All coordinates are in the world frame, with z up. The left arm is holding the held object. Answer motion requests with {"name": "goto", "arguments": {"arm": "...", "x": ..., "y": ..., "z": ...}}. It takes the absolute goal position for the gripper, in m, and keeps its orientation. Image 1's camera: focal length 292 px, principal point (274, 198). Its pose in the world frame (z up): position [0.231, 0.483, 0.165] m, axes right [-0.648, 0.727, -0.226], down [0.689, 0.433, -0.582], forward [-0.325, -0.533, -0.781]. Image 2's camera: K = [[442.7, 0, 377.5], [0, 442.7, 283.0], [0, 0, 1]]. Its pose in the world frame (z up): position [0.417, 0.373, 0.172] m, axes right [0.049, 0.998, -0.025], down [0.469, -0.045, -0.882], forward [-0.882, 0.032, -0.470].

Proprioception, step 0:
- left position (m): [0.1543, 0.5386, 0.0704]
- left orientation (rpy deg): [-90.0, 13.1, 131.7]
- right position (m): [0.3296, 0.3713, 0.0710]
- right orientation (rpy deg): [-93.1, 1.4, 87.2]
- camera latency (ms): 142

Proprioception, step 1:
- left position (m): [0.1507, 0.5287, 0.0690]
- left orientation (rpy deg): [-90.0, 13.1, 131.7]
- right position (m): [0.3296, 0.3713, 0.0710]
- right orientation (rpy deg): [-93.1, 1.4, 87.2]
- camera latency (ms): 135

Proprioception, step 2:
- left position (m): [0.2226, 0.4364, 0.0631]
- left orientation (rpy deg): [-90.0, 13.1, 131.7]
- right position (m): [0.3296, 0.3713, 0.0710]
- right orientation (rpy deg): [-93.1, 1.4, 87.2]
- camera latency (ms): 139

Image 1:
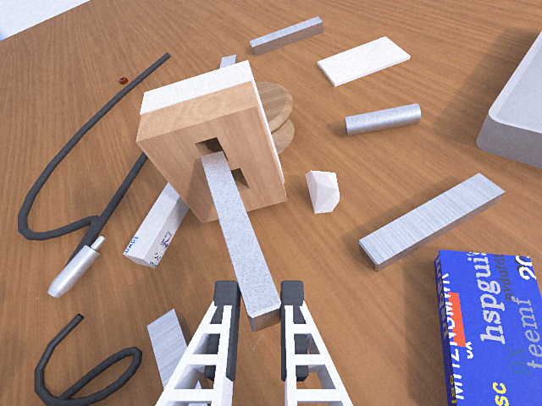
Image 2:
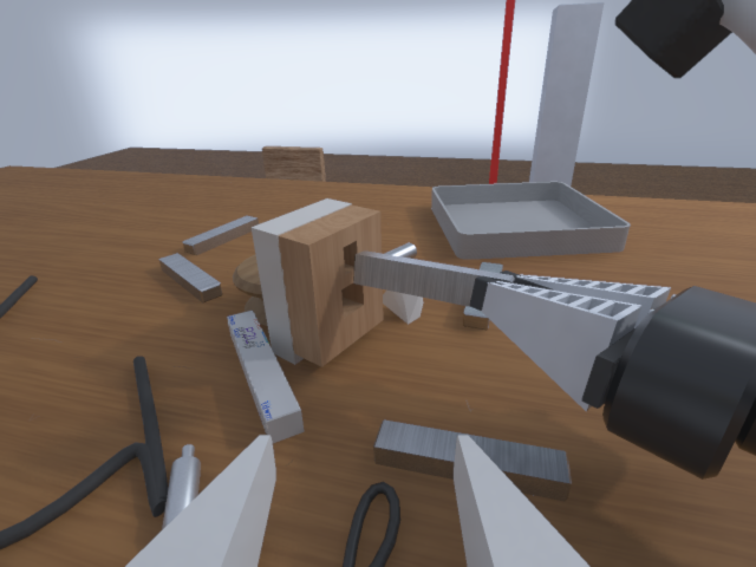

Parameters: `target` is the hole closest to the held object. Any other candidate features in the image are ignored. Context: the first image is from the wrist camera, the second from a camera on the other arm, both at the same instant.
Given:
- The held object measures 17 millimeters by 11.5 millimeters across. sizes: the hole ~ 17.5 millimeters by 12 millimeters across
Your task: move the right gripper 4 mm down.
{"name": "goto", "arguments": {"arm": "right", "x": 0.3296, "y": 0.3713, "z": 0.0670}}
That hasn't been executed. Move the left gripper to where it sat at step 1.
{"name": "goto", "arguments": {"arm": "left", "x": 0.1507, "y": 0.5287, "z": 0.0690}}
